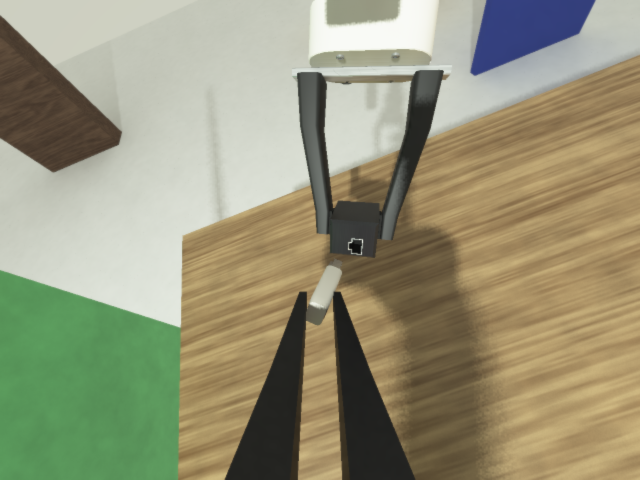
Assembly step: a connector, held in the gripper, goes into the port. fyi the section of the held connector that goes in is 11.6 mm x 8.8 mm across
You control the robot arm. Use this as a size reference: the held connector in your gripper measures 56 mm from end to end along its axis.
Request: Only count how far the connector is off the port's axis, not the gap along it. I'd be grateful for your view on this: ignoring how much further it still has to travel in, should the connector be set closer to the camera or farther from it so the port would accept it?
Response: closer

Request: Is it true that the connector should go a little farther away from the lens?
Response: No

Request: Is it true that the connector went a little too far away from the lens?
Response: Yes

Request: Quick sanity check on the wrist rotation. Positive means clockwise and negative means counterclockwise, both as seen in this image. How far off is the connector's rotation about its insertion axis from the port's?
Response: 15.9°

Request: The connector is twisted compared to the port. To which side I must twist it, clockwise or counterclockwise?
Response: Counterclockwise

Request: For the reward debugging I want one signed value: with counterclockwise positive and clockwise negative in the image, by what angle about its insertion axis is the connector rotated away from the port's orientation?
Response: -15.9°

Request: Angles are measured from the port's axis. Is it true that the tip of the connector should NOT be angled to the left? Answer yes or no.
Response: no

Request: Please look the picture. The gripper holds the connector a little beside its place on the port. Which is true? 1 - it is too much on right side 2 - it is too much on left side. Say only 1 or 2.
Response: 2

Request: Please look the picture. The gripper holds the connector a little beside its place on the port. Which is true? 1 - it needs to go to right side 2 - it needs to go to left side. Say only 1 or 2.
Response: 1

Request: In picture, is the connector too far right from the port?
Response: No
